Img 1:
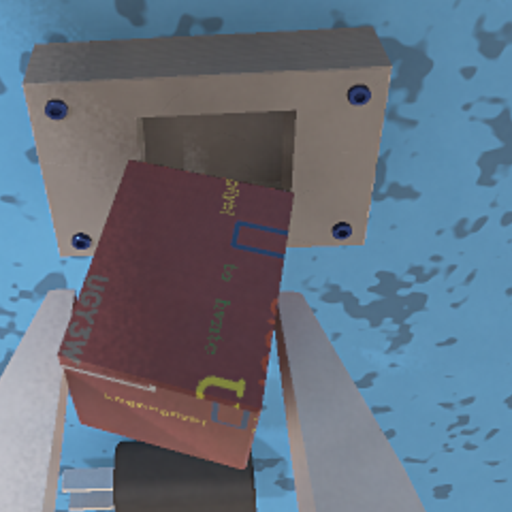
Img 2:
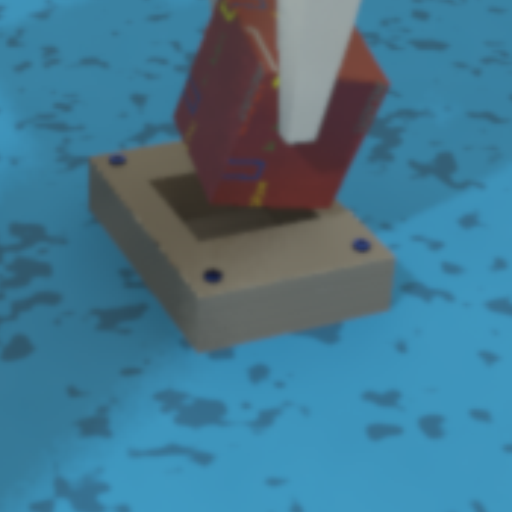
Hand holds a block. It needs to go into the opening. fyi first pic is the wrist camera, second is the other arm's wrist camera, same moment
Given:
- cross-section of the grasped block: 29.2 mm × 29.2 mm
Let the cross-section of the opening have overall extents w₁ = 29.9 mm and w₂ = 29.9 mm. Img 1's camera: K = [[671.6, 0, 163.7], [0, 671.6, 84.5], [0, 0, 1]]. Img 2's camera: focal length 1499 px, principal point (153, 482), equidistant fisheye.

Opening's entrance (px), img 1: (217, 173)
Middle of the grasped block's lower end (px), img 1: (207, 219)
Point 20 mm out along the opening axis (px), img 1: (224, 251)
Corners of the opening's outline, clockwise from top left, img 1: (135, 117), (296, 110), (289, 223), (147, 229)
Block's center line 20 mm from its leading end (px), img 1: (182, 318)
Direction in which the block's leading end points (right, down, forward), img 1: [0.25, -0.71, 0.66]
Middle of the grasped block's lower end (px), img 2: (249, 164)
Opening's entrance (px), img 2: (233, 198)
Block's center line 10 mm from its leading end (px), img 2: (264, 130)
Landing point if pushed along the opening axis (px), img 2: (247, 201)
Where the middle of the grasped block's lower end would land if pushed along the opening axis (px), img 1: (205, 183)
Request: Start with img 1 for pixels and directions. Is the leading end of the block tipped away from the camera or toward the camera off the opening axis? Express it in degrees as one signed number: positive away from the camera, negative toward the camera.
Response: -11
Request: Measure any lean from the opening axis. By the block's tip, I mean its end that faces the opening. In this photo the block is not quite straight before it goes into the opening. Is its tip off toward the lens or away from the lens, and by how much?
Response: Toward the lens, 11°
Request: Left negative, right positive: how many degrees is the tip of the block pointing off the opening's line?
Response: 16°
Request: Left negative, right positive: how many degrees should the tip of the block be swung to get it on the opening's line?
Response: -16°
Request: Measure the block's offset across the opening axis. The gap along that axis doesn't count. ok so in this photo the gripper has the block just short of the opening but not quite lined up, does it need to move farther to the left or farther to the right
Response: farther to the right
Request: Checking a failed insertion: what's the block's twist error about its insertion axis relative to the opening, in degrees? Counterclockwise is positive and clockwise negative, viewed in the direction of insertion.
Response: -4°
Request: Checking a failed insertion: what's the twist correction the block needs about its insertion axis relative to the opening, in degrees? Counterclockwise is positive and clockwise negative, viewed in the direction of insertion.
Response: 4°
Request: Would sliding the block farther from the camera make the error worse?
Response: Yes
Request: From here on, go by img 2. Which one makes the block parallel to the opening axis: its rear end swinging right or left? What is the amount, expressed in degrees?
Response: 17° left
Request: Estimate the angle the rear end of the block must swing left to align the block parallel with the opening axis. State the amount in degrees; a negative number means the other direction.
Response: +17
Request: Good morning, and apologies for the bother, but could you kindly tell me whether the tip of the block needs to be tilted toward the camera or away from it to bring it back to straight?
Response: Toward
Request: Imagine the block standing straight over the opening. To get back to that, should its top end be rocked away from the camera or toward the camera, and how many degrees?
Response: Away from the camera, 9 degrees.
